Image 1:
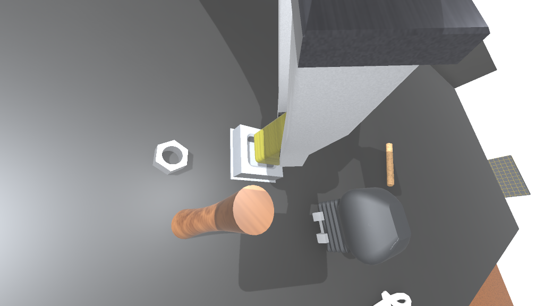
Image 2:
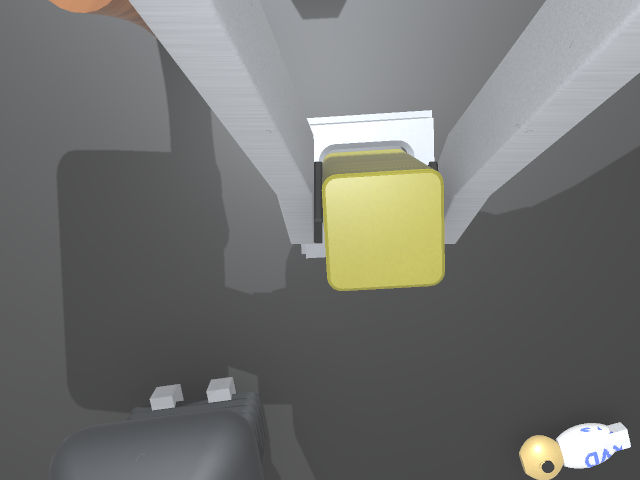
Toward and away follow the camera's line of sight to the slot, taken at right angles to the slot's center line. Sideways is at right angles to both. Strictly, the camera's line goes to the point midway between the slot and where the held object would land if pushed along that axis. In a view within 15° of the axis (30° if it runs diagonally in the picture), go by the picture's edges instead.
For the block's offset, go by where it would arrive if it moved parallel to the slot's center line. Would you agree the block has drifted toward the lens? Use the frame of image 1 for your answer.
Yes
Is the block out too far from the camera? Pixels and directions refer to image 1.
No
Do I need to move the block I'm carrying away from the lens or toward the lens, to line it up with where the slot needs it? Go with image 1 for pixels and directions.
I need to move it away from the lens.
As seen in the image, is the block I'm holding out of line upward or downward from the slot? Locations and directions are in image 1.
downward
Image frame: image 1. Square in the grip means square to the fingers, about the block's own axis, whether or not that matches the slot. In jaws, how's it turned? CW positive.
-4°
